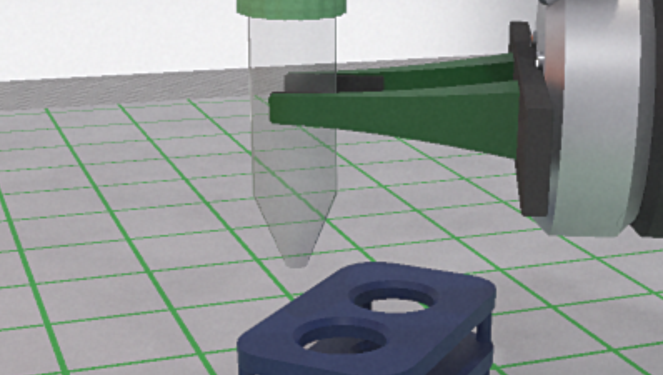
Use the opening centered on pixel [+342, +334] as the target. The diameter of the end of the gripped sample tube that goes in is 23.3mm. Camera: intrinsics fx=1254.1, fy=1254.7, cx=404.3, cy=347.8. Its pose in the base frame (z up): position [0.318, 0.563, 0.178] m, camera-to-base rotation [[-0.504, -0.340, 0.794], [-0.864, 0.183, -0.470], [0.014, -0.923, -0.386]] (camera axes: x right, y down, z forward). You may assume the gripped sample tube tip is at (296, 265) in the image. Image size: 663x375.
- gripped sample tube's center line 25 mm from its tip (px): (294, 179)
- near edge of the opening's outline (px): (343, 351)
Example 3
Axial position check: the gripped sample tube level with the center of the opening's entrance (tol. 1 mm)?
no
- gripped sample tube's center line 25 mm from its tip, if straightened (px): (294, 179)
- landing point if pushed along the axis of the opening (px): (297, 332)
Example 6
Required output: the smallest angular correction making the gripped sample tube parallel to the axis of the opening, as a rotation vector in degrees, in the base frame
[0, 0, 0]
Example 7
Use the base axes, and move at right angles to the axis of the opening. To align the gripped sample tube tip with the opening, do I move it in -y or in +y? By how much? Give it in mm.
11 mm -y
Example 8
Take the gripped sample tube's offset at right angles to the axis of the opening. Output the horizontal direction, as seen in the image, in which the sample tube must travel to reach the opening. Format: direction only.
right
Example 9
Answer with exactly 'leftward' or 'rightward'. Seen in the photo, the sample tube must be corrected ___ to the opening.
rightward
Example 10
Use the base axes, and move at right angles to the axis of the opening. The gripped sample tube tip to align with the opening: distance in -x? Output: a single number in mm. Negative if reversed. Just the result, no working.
8
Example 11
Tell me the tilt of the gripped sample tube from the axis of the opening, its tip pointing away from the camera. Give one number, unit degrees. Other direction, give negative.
0.4
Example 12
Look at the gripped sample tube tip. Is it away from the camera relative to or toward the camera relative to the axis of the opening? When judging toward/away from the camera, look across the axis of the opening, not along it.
away
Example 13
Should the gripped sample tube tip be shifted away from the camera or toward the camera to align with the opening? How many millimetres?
3 mm toward
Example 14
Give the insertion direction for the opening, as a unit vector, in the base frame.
[0.00, 0.00, -1.00]
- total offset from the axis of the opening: 13 mm
